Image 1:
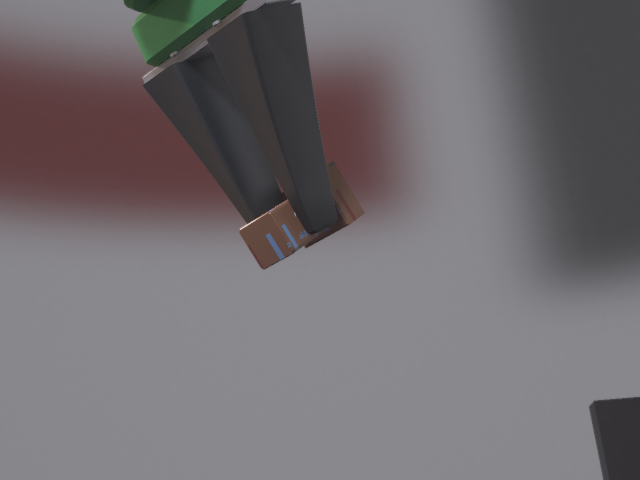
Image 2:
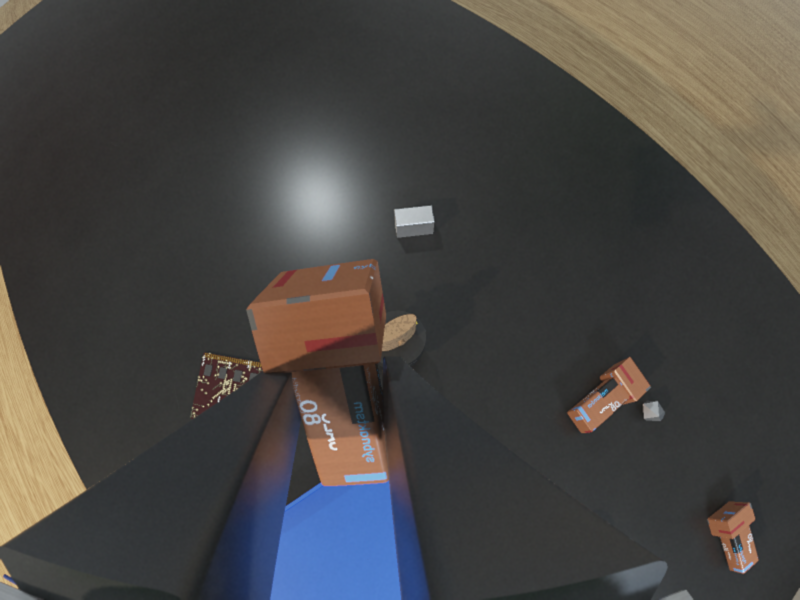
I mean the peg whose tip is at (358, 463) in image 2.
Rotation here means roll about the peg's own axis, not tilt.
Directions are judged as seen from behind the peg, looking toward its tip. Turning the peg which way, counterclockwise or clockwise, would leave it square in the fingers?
Counterclockwise

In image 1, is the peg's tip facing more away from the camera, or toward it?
Toward
